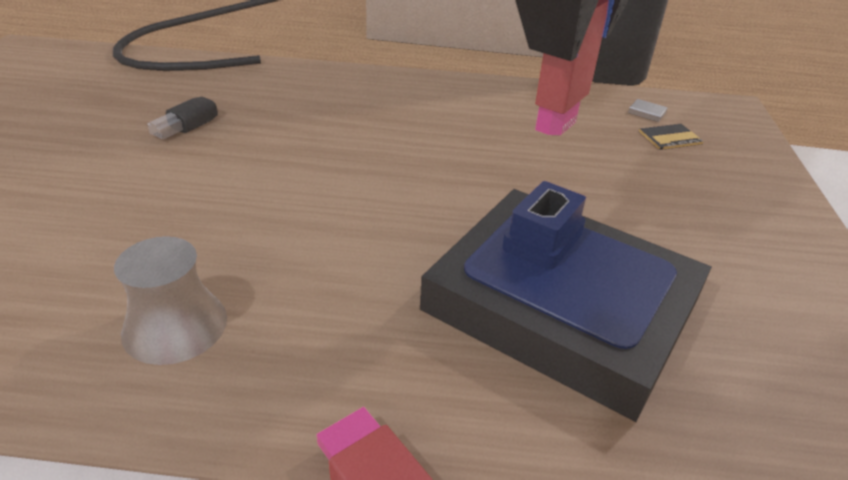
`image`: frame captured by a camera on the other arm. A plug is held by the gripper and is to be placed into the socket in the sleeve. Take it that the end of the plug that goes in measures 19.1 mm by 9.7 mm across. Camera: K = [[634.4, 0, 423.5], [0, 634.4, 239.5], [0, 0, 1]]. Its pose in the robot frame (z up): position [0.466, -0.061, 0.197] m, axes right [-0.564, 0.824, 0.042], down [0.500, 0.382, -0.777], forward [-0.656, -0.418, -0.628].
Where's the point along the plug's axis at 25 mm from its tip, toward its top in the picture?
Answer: (569, 64)
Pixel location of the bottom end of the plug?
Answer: (557, 125)
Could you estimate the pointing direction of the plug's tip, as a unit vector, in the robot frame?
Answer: [0.00, 0.00, -1.00]
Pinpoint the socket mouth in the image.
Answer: (550, 204)
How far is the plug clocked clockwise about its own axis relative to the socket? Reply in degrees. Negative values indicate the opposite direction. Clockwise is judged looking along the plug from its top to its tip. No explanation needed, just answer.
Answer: +2
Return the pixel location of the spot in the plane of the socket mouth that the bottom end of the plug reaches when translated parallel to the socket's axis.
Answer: (542, 201)
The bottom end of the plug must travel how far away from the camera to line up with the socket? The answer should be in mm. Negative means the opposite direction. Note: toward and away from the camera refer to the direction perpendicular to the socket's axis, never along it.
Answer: -1
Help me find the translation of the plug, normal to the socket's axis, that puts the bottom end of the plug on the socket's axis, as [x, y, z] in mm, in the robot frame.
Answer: [0.0, 3.6, 0.0]
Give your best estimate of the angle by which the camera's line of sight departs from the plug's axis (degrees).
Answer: 63 degrees
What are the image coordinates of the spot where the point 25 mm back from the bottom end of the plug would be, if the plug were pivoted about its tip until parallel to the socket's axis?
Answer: (569, 64)
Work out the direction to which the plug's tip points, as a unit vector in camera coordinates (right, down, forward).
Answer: [-0.04, 0.78, 0.63]
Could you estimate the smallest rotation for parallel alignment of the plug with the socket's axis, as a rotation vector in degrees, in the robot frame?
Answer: [0, 0, 0]
